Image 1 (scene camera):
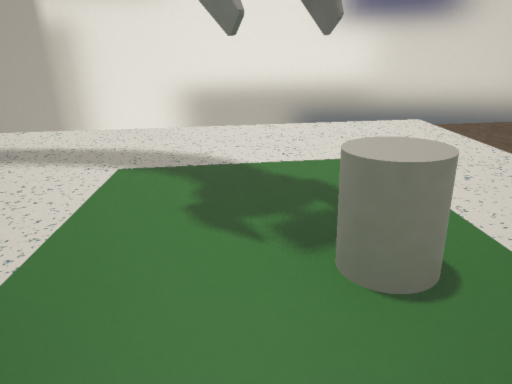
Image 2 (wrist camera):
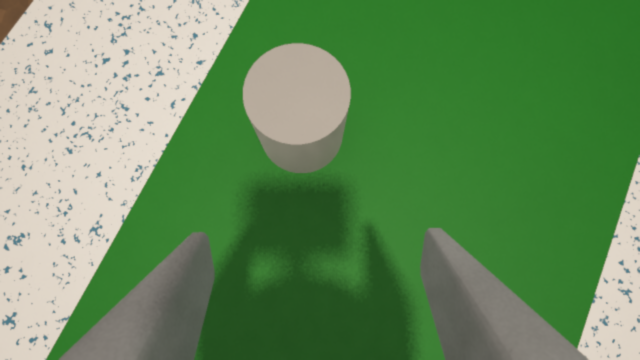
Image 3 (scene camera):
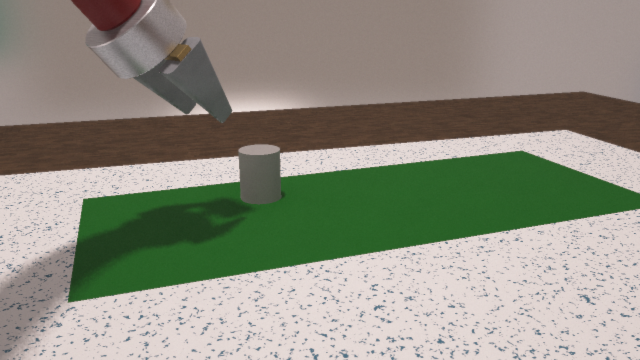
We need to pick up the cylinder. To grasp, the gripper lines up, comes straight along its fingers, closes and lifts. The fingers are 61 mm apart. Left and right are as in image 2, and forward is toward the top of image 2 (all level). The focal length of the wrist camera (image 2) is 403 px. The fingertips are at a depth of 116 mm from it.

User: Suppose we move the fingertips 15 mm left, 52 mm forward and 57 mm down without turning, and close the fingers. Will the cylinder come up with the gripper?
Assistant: No.

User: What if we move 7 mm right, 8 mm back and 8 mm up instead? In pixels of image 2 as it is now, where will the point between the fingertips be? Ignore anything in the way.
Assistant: (342, 281)

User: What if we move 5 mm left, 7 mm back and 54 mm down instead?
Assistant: (306, 272)

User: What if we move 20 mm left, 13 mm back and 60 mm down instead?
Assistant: (269, 287)

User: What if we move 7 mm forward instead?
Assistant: (317, 228)

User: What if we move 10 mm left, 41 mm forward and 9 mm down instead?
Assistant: (287, 128)

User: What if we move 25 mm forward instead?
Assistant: (317, 166)

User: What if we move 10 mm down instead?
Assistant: (317, 253)
